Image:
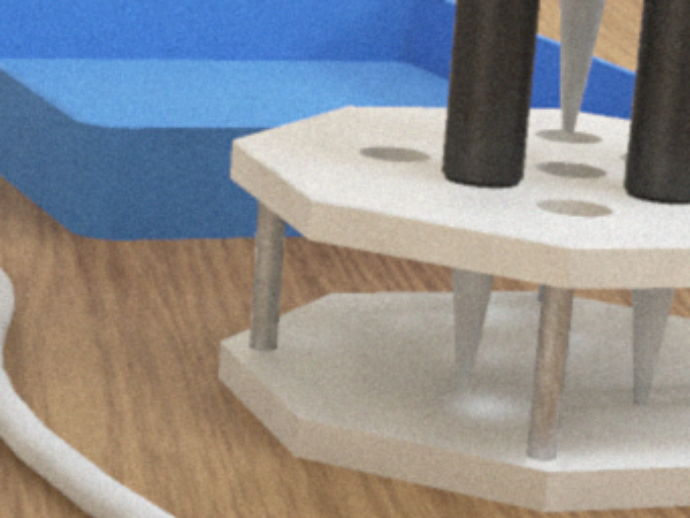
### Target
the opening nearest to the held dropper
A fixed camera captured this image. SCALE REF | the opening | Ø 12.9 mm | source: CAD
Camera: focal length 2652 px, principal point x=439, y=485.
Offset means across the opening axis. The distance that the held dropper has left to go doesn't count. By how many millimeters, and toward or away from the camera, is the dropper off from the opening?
4.7 mm away from the camera.
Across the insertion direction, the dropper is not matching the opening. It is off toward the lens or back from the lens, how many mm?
Back from the lens, 4.7 mm.
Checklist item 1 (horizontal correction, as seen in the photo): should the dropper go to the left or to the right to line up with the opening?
Right
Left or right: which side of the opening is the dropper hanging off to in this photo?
left
